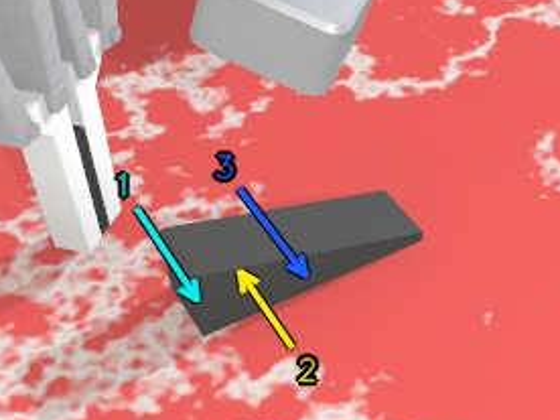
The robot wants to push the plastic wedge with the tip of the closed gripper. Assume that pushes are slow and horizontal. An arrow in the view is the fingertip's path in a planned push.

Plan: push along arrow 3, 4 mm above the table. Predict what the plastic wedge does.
It slides, and turns clockwise by about 45° (seen from above).

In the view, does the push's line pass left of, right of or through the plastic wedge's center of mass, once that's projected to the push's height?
Right of it

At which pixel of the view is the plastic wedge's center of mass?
(268, 255)

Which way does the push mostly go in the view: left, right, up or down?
down

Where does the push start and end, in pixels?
From (240, 190) to (305, 274)
